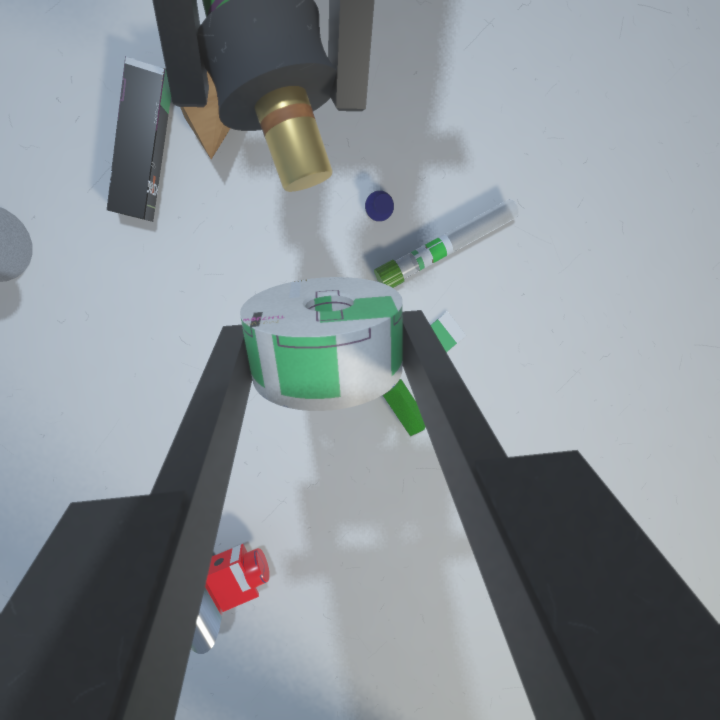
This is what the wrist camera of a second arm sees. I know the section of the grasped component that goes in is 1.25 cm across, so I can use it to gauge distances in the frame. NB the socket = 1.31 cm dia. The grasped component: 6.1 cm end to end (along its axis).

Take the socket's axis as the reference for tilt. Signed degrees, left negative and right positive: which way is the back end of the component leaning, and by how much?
-15°
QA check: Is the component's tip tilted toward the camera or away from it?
The tip is tilted 19° toward the camera.
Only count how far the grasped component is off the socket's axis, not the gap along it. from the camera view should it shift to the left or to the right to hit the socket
to the right
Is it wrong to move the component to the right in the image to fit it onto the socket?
No
